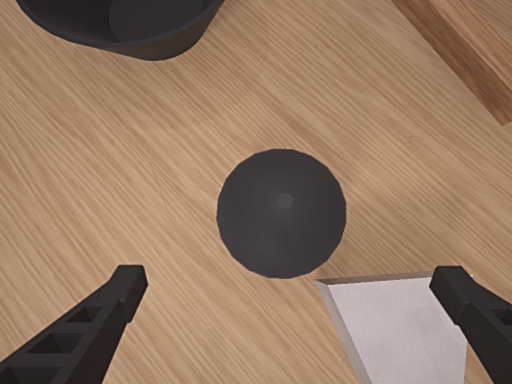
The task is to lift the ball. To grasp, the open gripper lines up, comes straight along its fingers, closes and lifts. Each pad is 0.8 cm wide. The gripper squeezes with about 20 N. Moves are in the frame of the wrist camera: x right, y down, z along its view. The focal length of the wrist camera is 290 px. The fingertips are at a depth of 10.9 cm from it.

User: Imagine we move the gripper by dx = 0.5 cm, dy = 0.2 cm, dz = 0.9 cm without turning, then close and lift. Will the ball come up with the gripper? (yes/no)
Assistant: no
